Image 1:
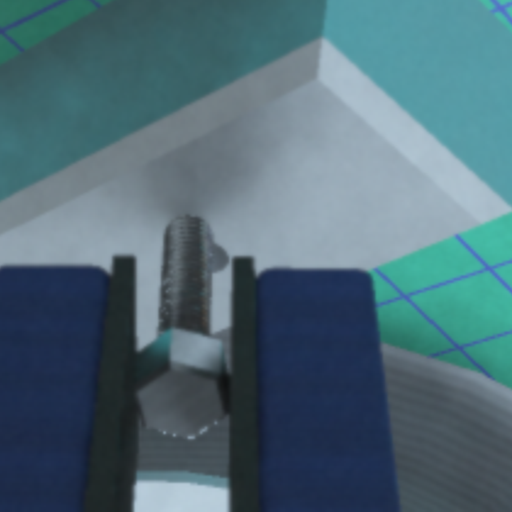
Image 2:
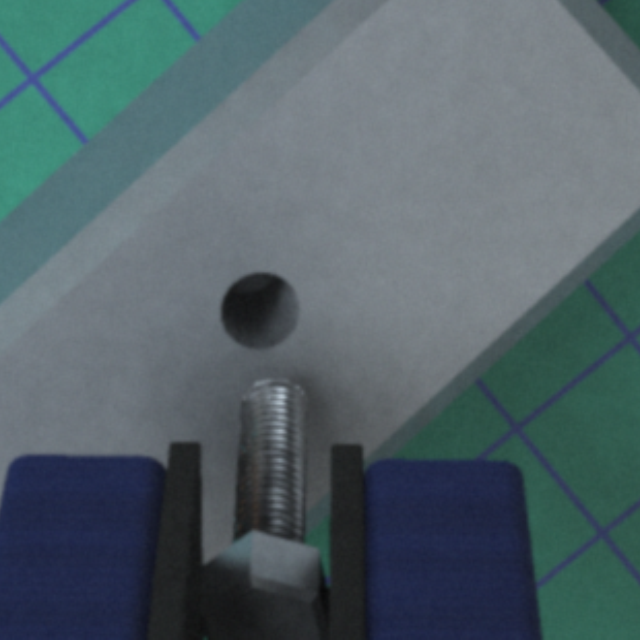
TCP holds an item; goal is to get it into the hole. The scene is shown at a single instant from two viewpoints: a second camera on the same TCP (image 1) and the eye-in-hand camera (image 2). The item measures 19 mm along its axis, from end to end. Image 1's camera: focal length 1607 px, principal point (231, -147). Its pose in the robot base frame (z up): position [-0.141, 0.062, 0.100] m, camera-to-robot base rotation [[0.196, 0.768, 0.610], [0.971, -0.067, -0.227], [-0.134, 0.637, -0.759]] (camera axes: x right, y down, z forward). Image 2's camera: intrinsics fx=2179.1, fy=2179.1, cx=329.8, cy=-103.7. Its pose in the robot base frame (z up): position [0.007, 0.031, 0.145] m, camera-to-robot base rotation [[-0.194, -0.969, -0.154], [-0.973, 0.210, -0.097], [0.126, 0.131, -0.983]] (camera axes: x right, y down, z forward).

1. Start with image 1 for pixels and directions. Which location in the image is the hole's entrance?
(200, 256)
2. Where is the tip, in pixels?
(188, 233)
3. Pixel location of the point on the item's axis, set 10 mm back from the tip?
(184, 317)
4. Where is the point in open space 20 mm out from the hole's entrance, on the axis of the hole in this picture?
(160, 483)
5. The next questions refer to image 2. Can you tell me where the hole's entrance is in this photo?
(260, 311)
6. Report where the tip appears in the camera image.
(274, 404)
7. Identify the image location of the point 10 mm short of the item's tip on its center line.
(269, 517)
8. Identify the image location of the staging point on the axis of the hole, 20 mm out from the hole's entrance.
(298, 438)
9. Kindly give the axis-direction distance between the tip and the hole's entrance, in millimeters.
2
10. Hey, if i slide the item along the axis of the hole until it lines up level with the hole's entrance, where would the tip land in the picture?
(272, 394)
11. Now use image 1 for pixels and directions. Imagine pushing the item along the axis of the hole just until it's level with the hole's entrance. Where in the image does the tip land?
(191, 216)
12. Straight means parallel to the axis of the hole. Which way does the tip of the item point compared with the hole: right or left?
Left
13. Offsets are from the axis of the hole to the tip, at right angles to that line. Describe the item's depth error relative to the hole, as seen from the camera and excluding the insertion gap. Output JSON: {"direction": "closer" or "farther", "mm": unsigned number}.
{"direction": "closer", "mm": 5}
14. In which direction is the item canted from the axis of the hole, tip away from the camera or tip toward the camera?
Away
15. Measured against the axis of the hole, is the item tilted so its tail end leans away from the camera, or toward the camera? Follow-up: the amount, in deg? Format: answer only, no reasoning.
17 degrees toward
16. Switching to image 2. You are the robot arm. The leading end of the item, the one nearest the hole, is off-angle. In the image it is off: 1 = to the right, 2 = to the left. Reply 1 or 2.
1
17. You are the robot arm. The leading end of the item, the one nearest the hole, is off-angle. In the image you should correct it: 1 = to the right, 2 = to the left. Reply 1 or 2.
2
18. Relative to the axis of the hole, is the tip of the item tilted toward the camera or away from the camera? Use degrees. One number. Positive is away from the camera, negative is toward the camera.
-14
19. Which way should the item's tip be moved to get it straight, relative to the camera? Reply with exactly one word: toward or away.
away
